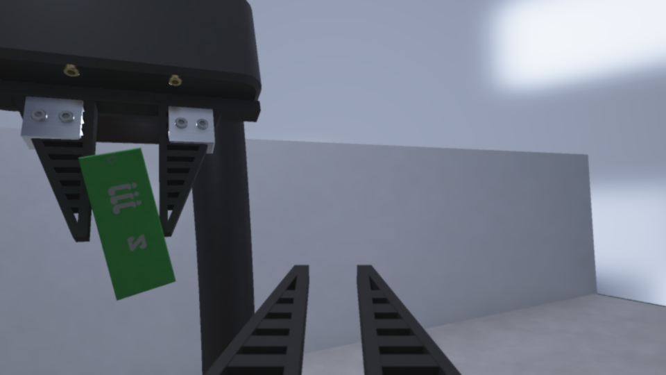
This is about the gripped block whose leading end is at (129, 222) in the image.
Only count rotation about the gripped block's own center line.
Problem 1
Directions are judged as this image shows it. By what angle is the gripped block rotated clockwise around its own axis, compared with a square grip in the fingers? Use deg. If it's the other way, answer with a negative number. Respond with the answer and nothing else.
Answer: -13
